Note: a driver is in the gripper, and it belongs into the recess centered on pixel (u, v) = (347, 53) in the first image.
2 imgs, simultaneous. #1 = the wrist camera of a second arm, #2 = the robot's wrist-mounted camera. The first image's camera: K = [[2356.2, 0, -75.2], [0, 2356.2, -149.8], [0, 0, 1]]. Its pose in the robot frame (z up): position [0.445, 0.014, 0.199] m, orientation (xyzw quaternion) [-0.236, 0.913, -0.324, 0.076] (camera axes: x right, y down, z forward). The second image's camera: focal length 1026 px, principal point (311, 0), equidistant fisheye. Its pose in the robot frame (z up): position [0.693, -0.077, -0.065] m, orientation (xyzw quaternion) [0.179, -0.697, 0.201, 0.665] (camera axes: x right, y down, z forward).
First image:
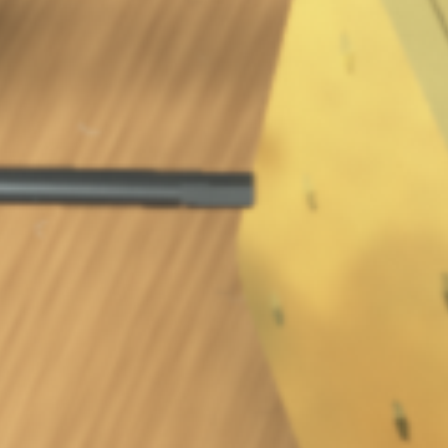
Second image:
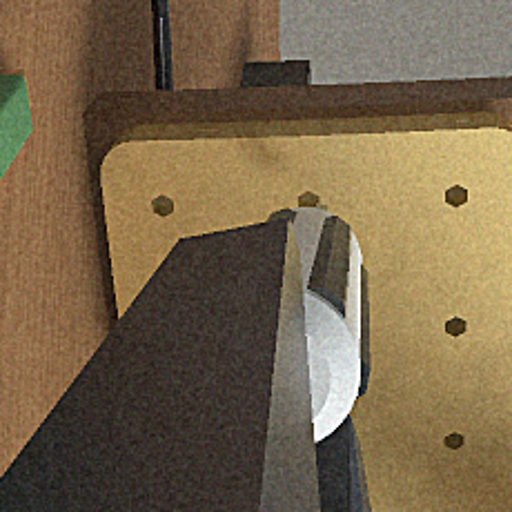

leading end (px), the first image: (254, 190)
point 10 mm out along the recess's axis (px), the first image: (270, 69)
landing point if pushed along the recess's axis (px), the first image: (310, 178)
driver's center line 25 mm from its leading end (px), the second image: (314, 231)
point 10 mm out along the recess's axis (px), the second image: (461, 213)
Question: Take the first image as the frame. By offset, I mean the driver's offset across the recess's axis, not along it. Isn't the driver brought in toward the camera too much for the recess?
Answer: No
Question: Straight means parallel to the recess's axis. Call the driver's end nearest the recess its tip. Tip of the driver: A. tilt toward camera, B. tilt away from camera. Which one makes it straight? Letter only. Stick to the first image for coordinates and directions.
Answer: B
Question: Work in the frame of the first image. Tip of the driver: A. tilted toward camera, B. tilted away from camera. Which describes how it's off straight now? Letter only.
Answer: A
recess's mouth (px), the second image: (456, 196)
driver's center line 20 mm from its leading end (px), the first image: (104, 187)
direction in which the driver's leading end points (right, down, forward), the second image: [0.05, 0.07, 1.00]
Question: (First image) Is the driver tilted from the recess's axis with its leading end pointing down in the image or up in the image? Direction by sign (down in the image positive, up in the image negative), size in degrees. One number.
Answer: 13
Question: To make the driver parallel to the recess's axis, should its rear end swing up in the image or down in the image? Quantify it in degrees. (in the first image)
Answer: 13° down
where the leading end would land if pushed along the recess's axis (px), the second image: (320, 200)
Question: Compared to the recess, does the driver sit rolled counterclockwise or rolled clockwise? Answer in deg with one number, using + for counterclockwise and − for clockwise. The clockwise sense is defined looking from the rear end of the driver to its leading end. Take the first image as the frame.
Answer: 11
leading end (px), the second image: (319, 214)
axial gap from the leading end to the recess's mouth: 8.0 mm
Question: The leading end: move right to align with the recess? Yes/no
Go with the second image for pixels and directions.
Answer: yes
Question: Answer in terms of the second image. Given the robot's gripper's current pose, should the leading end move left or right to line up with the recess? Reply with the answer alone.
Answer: right
